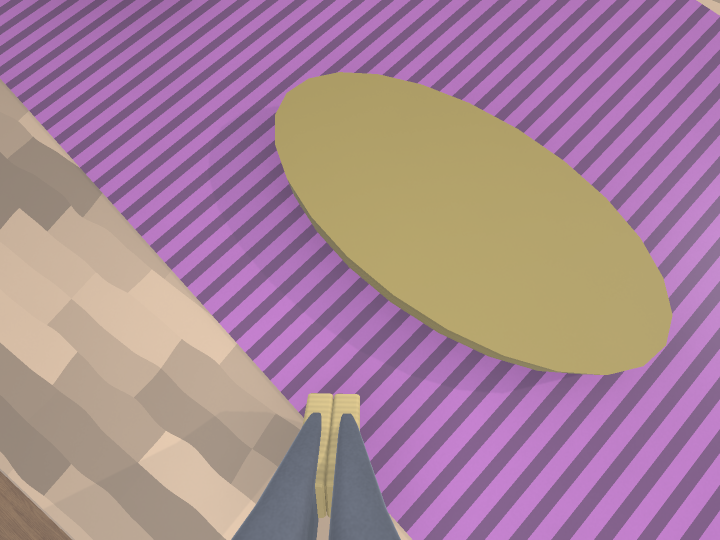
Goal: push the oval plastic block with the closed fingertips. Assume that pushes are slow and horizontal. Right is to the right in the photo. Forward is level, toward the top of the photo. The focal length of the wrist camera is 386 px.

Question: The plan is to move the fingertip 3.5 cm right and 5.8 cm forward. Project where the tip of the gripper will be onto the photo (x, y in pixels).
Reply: (435, 238)

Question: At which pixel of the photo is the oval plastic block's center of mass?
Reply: (454, 215)

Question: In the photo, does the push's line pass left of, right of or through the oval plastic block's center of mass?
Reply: Through it

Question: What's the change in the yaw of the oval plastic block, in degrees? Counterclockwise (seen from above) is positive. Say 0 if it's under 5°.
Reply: 0
